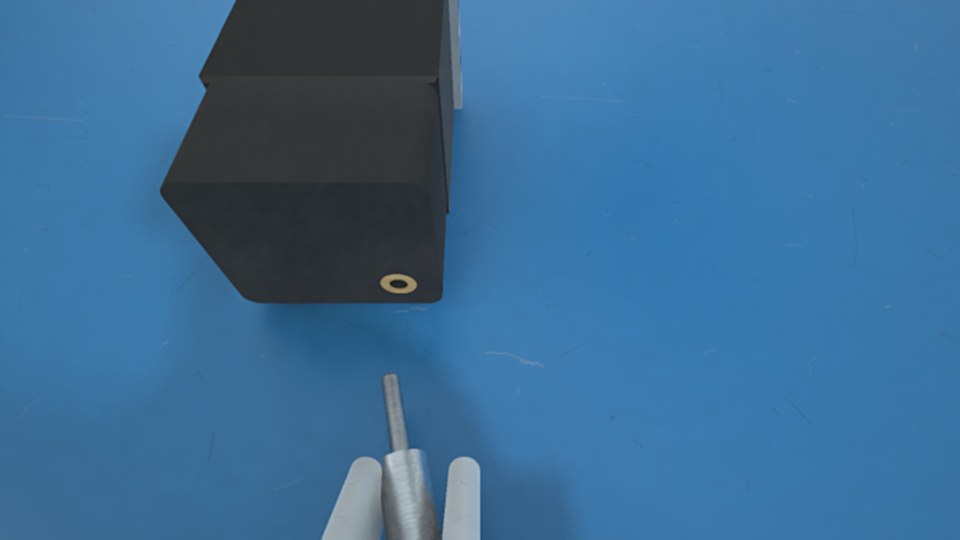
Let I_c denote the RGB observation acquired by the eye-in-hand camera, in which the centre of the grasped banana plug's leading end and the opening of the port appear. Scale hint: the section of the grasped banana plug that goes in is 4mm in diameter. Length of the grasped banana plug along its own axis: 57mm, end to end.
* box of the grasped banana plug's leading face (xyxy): [383, 372, 396, 379]

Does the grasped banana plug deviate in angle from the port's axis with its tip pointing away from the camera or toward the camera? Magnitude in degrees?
away, 7°
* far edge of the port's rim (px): [398, 288]
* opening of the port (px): [398, 284]
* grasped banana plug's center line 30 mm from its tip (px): [411, 525]
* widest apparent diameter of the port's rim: 19 px
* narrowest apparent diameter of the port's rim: 9 px
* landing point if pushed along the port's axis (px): [399, 284]

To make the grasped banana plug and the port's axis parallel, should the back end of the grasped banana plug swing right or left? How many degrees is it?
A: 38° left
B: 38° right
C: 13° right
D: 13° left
D

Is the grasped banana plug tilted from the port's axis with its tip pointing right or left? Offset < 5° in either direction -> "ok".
left
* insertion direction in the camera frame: [0.00, -0.84, 0.55]

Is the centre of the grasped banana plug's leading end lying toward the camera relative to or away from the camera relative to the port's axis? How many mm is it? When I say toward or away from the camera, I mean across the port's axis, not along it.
0.0 mm
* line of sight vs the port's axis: 59°
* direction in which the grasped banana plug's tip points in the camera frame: [-0.24, -0.77, 0.59]
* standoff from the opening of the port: 23.3 mm
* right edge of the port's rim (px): [408, 284]
